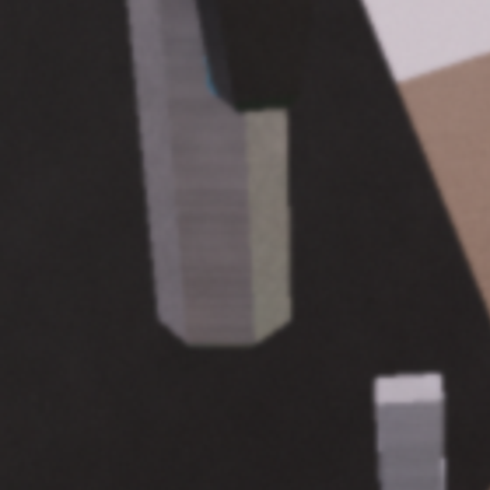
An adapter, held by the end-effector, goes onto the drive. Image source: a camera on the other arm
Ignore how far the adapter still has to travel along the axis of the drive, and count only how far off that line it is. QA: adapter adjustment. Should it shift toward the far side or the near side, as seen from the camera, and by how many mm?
Near side, 18 mm
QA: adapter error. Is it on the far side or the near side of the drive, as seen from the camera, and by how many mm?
Far side, 18 mm
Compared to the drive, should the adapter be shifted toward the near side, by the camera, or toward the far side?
Toward the near side, 18 mm.
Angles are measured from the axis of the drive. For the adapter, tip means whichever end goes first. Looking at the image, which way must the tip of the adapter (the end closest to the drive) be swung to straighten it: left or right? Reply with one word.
right
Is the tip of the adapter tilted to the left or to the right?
The tip is tilted to the left.
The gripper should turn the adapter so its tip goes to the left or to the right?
So the tip goes to the right.
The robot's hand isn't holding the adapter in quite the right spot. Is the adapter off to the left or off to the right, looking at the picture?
It's off to the left.
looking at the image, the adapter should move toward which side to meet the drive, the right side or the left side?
the right side
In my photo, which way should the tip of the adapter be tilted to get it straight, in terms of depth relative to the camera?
Toward the camera
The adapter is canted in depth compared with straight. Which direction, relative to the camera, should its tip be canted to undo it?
Toward the camera
